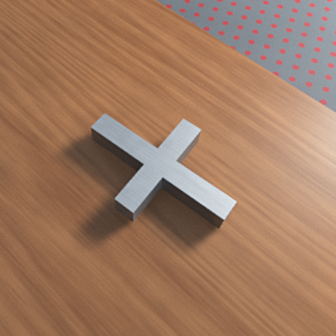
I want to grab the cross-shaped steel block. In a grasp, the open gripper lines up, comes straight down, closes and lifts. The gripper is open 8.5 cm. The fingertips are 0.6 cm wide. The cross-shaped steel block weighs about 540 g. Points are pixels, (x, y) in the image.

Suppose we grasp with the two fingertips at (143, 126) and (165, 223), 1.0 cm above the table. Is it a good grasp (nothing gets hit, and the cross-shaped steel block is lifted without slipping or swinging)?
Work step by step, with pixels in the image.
Way in: clear.
The fingers overlap it by 1.1 cm from their tips.
They meet a corner or a slope.
That's too steep for friction to hold.
Answer: No
